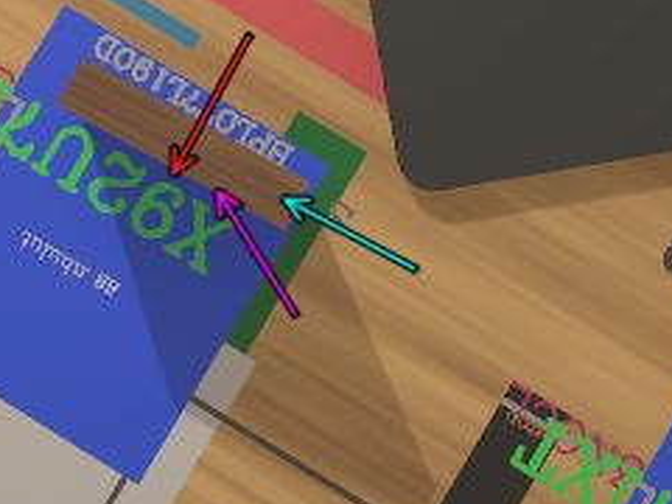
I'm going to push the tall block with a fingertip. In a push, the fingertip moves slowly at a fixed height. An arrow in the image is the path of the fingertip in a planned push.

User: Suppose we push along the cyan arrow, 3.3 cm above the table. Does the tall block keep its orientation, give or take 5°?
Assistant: Yes
